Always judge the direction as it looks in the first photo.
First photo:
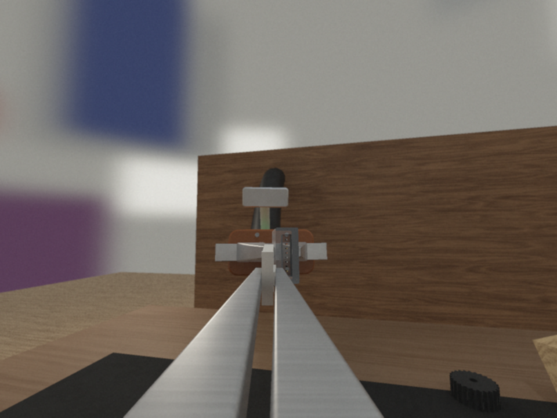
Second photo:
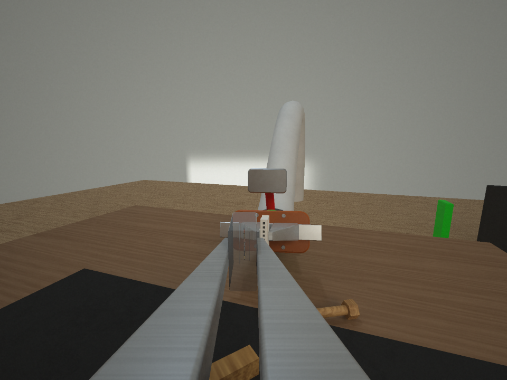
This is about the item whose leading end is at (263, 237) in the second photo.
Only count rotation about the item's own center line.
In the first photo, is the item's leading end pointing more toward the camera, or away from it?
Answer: Away
